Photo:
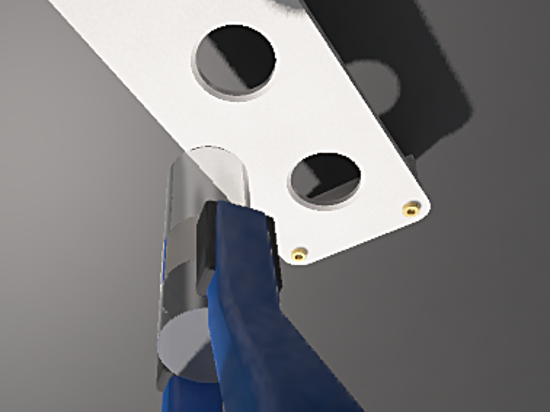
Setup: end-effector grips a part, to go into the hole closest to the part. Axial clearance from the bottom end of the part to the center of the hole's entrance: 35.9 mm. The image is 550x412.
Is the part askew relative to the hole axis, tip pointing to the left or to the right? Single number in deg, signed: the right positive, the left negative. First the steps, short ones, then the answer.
Tip at [208, 179]
50 mm back along its center line: [209, 341]
If it were straight, that would be at [181, 370]
The difference has a component of 24.4 px to the right
At about 5.85 px/mm, that's 24.4 / 5.85 = 4.2 mm
Its back end leans asin(4.2 / 50) = 5° that way, so its tip points to the left
Answer: -5

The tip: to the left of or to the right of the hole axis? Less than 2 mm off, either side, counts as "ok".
Left

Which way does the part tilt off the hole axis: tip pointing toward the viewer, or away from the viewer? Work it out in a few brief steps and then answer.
If it were straight, the part would be seen about 42° from end-on
It's seen about 32° from end-on
Its back end leans 42 - 32 = 10° toward the viewer, so its tip points away from the viewer
Answer: Away

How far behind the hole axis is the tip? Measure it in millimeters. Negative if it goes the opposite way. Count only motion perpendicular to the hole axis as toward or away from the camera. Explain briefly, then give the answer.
Tip at [208, 179], hole at [235, 64]
Gap along the axis ≈ 35.9 mm
Pushed straight in, it lands at [221, 82]
Its miss has a component of 20.4 px away from the viewer
Scale that way ≈ 3.54 px/mm
Offset = 20.4 / 3.54 = 5.8 mm
Answer: 5.8
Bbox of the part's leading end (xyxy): [171, 147, 244, 209]
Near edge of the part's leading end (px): [211, 147]
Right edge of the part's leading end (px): [244, 182]
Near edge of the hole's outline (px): [240, 27]
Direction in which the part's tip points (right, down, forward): [-0.02, -0.66, 0.75]
